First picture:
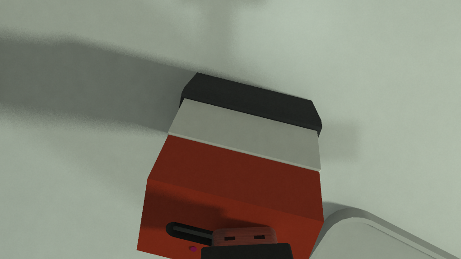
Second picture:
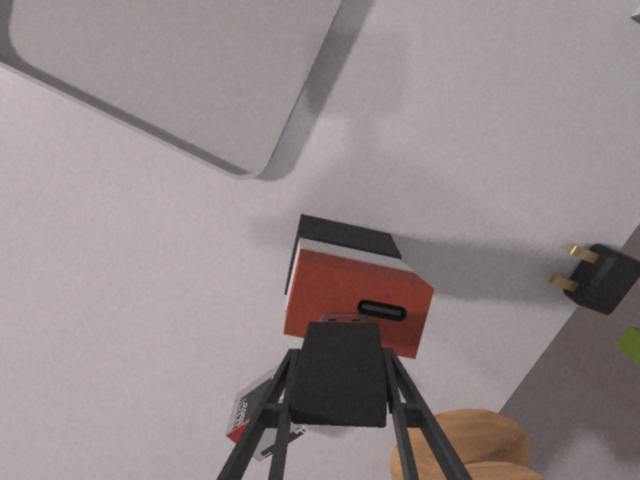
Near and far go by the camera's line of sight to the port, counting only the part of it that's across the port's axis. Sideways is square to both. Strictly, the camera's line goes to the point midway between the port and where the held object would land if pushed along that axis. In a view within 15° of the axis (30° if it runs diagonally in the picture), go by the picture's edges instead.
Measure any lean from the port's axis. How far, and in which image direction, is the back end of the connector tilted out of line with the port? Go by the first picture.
7° to the right
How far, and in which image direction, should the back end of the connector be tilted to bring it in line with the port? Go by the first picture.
7° to the left
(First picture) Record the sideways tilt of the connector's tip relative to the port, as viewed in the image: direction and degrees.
Left, 7°
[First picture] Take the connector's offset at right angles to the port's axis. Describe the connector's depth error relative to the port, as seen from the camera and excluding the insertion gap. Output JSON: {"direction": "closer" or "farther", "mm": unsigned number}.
{"direction": "closer", "mm": 6}
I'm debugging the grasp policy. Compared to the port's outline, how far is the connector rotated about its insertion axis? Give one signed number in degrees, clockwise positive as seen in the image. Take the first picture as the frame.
-14°
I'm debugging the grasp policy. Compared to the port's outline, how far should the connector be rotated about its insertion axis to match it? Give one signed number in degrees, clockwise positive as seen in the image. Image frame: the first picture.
14°
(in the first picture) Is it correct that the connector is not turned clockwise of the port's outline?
Yes
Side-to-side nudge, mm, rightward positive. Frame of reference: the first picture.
-14 mm
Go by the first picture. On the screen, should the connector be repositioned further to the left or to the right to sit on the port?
It should be repositioned further to the left.
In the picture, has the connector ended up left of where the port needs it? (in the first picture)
No
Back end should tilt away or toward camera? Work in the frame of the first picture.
away
